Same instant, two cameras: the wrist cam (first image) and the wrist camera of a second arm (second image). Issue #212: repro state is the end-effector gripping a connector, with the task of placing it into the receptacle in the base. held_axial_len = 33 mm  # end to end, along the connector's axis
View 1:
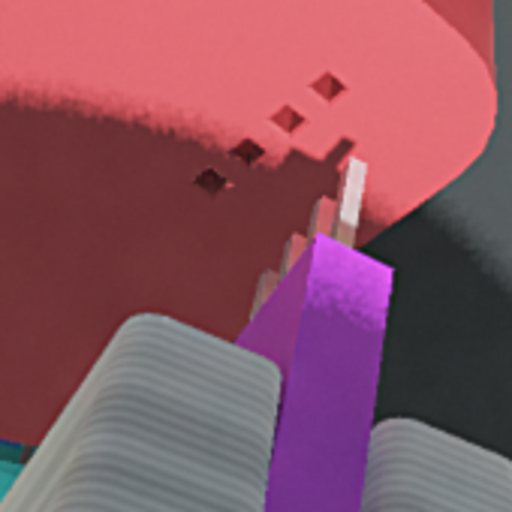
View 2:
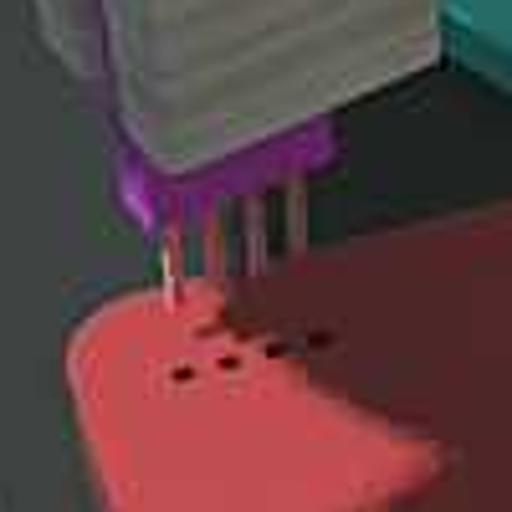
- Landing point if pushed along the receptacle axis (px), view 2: [244, 314]
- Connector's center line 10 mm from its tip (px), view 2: [227, 173]
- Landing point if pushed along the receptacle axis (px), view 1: [316, 185]
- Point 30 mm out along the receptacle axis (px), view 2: [199, 22]
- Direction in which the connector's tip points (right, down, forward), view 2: [0.04, 0.58, 0.81]
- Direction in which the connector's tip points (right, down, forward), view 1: [0.04, -0.58, 0.81]
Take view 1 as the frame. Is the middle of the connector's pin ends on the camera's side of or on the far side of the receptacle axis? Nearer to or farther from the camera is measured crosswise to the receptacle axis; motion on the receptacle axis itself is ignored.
Far side
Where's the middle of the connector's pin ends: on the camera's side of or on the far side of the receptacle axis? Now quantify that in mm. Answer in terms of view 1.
3 mm to the far side
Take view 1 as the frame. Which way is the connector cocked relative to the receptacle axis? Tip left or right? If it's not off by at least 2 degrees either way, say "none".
Right
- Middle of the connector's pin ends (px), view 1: [311, 223]
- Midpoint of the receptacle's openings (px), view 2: [252, 354]
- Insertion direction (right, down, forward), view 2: [0.09, 0.60, 0.79]
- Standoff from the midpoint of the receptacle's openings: 4 mm
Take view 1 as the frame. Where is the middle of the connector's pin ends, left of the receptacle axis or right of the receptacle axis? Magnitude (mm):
3 mm right
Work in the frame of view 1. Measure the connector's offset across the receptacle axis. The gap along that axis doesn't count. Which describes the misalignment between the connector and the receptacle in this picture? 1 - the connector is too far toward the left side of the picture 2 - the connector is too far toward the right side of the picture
2
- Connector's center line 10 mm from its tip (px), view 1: [286, 342]
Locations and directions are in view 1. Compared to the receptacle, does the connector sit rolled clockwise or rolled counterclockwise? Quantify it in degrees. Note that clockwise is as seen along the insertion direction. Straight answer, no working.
15 degrees counterclockwise
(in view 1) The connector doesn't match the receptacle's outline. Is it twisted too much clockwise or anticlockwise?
anticlockwise
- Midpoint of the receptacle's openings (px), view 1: [267, 137]
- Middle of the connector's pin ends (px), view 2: [239, 277]
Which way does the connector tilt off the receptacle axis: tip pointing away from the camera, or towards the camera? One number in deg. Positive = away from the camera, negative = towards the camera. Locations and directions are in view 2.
2
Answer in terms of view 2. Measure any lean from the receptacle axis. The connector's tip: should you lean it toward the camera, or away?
toward
